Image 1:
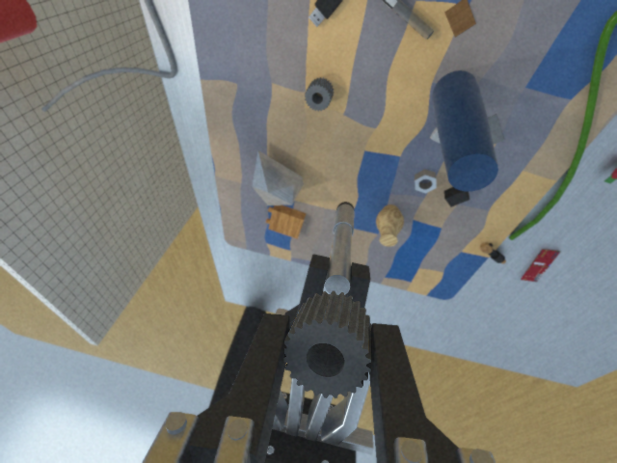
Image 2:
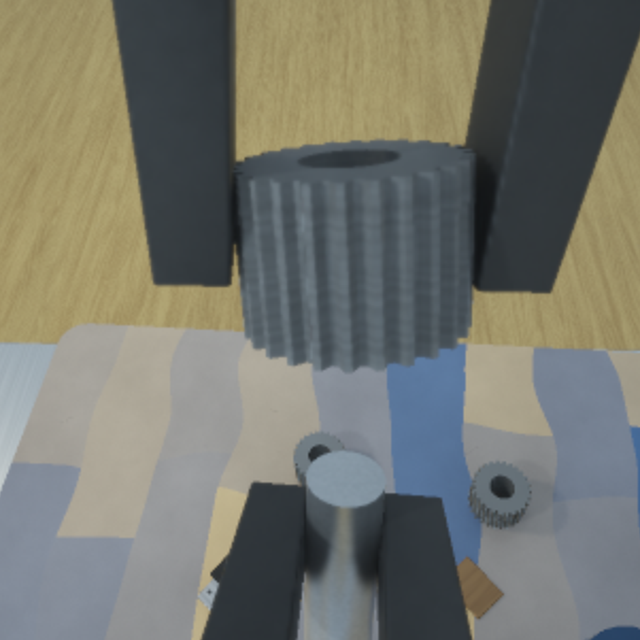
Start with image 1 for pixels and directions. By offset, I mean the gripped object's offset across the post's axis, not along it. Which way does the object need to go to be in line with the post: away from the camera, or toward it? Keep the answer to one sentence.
It needs to go toward the camera.

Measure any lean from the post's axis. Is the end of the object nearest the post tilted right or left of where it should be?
right

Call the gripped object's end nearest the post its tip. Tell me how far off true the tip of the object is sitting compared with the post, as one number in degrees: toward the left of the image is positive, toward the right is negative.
-4°

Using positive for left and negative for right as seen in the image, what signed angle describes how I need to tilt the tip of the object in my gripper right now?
4°

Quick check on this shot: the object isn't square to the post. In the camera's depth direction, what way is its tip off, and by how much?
Away from the camera, 7°
